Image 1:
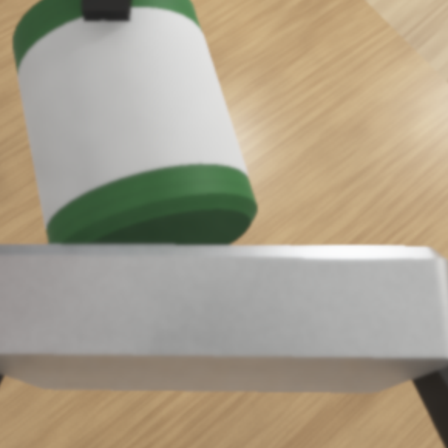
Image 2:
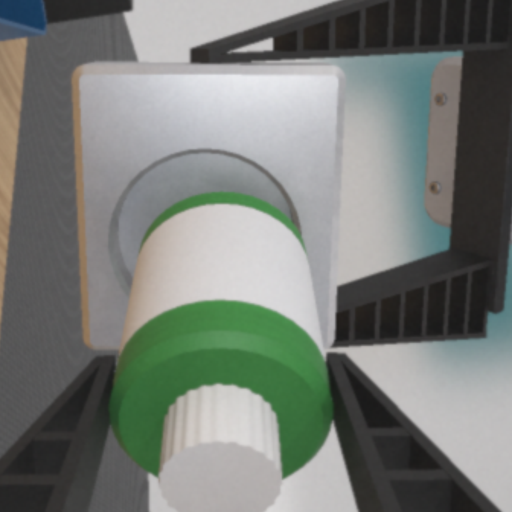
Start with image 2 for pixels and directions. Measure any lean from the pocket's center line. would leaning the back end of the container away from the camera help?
no
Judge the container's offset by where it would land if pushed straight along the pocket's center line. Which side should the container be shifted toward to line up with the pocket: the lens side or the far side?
the lens side
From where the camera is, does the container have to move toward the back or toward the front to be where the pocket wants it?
front
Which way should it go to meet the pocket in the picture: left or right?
Left
